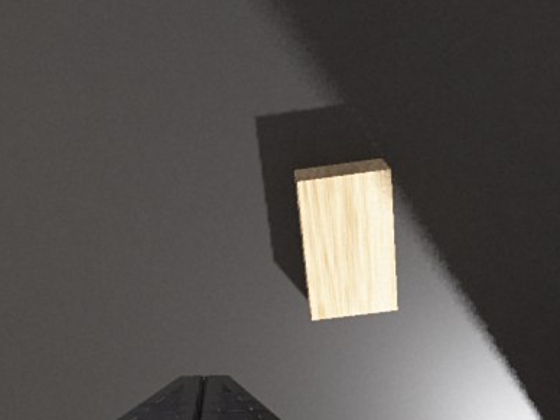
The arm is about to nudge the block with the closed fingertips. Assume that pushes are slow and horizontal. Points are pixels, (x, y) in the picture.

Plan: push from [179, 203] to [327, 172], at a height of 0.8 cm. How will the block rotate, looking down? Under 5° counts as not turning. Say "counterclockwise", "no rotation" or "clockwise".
clockwise
